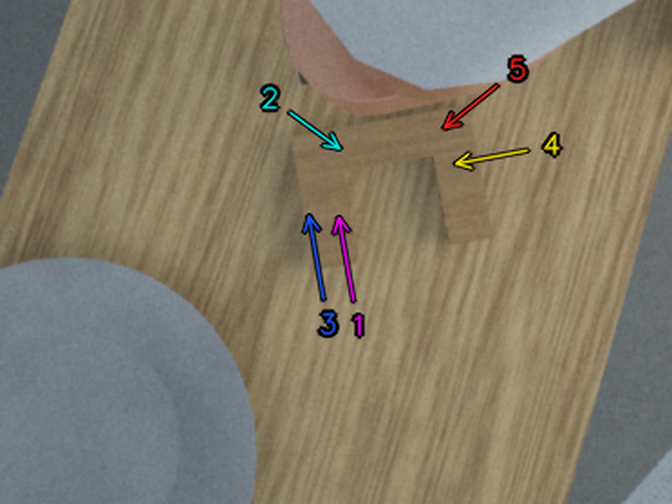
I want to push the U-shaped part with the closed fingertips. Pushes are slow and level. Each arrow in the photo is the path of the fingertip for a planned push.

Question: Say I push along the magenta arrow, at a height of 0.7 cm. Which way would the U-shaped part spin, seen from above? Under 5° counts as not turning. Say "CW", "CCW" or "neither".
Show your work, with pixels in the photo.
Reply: The push goes from (353, 301) to (338, 217).
In the photo, it goes mostly up.
The center of mass is at (389, 174).
The push's line passes left of the center of mass.
Pushing up, left of the center of mass, turns it clockwise.
Answer: CW
